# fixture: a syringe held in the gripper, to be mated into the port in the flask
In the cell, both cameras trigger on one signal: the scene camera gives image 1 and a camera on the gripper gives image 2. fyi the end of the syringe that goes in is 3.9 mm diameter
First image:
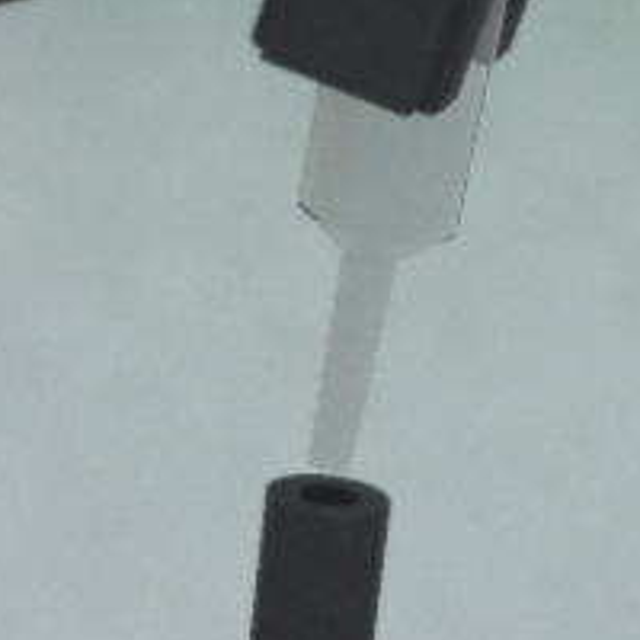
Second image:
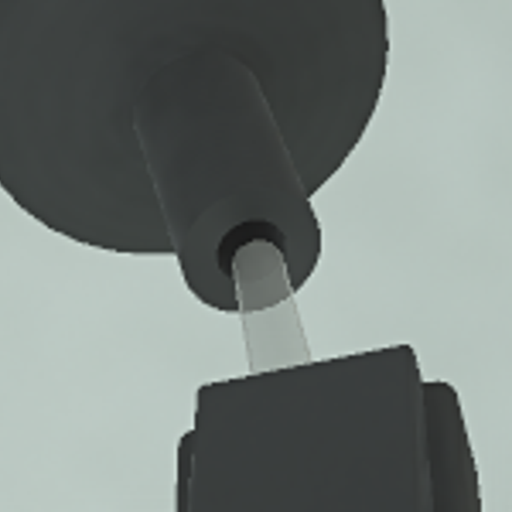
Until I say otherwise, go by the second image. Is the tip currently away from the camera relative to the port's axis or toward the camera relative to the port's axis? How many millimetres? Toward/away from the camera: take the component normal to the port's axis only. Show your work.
The second image: tip at (257, 263), port at (251, 251)
The first image: tip at (329, 463), port at (328, 495)
Let g be the gap along the axis, d the offset away from the second image's camera, and s the offset to the right in the second image
s ≈ 0.1 mm
In the second image it looks 0.8 mm out along the axis: 0.6 g + 0.8 d = 0.8
In the first image it looks 2.3 mm out along the axis: 0.94 g + 0.33 d + 0.04 s = 2.3
Solving: g = 2.8 mm, d = -1.1 mm
So: toward, 1.1 mm
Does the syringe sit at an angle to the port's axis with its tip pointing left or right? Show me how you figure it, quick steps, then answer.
Tip at (257, 263)
10 mm back along its center line: (280, 361)
If it were straight, that would be at (295, 363)
The difference has a component of 13.8 px left
At about 17.48 px/mm, that's 13.8 / 17.48 = 0.8 mm
Its tail end leans asin(0.8 / 10) = 5° that way, so its tip points right
So: right
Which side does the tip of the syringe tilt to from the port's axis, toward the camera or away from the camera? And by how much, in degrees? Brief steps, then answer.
Tip at (257, 263)
10 mm back along its center line: (280, 361)
If it were straight, that would be at (295, 363)
The difference has a component of 7.1 px toward the camera
At about 13.96 px/mm, that's 7.1 / 13.96 = 0.5 mm
Its tail end leans asin(0.5 / 10) = 3° that way, so its tip points away from the camera
So: away, 3°
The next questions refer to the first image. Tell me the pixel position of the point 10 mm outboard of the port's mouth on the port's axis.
(343, 363)
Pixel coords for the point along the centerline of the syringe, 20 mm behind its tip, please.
(380, 202)
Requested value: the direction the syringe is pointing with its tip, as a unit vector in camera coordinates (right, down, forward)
[-0.14, 0.92, 0.35]
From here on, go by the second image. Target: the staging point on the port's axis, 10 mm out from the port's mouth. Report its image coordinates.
(288, 348)
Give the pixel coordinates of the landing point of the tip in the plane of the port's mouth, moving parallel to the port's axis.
(248, 237)
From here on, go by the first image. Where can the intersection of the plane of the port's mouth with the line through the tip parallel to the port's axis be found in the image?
(325, 499)
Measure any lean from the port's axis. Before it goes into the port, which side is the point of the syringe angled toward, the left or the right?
It's angled toward the left.
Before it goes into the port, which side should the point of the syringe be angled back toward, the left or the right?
It should be angled back toward the right.
